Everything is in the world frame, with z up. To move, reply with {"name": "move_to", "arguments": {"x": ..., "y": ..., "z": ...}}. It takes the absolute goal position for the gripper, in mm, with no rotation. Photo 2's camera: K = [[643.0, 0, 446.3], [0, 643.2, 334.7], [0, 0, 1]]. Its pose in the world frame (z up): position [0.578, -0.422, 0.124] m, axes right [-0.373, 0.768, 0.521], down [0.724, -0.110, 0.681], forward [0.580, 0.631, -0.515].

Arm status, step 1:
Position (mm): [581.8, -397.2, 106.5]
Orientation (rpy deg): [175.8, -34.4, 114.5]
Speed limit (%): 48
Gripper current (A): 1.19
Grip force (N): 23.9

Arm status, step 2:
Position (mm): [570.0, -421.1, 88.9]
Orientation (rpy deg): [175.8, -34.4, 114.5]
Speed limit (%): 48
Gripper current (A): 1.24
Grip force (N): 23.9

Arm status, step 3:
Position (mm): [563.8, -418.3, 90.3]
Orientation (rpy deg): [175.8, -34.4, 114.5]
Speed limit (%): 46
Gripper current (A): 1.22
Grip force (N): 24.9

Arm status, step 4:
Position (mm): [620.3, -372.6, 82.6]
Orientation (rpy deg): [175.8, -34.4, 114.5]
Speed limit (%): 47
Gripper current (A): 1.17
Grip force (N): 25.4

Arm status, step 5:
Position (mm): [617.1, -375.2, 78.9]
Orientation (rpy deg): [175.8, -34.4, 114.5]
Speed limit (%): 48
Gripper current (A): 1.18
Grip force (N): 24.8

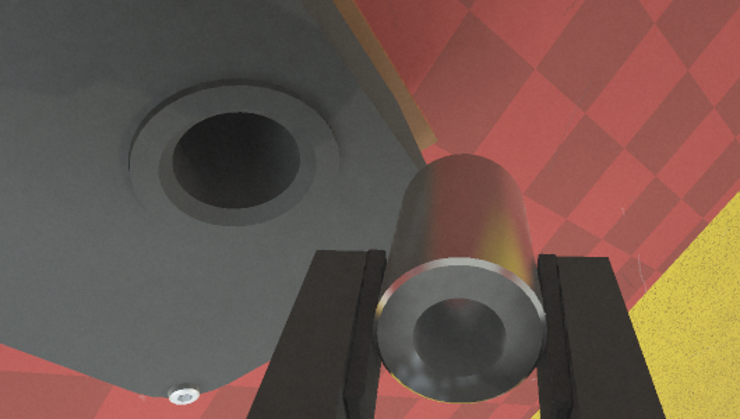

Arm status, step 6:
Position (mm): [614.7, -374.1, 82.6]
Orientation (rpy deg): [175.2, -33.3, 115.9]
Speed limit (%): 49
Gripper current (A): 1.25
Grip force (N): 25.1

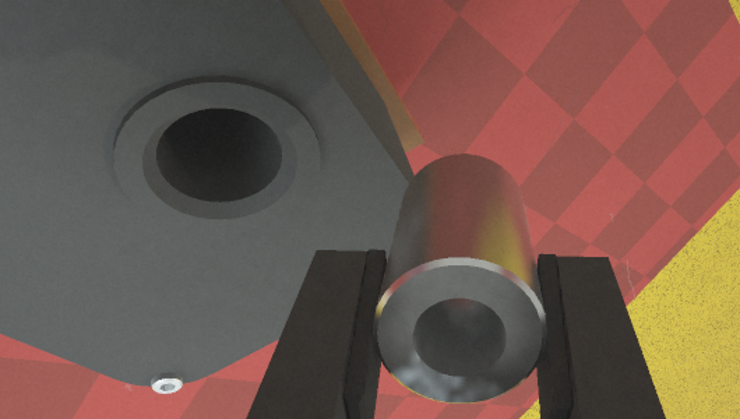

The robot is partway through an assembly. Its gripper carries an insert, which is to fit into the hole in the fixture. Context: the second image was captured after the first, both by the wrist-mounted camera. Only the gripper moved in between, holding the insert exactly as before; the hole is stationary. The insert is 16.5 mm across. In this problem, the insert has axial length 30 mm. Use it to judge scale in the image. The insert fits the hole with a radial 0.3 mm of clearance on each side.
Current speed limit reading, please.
49%
